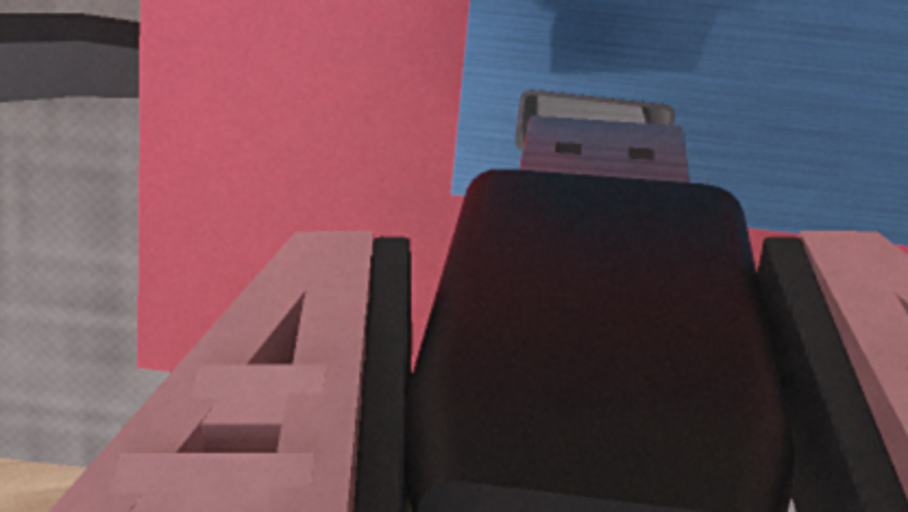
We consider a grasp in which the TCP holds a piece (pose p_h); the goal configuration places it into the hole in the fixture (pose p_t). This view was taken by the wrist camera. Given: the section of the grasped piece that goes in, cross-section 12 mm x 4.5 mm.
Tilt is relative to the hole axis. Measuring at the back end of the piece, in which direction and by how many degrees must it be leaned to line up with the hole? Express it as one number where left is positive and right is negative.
-5°
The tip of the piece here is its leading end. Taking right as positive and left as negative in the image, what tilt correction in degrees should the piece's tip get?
-5°
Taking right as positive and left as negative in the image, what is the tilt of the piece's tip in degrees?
5°
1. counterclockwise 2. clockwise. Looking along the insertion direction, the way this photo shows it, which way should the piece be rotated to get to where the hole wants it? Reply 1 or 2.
2
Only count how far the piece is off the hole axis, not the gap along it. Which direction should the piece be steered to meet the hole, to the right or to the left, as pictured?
It should be steered to the left.
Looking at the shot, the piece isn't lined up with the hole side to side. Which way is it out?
Right
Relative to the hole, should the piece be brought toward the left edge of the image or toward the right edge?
It should be brought toward the left edge.
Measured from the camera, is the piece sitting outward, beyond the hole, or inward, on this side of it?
Inward
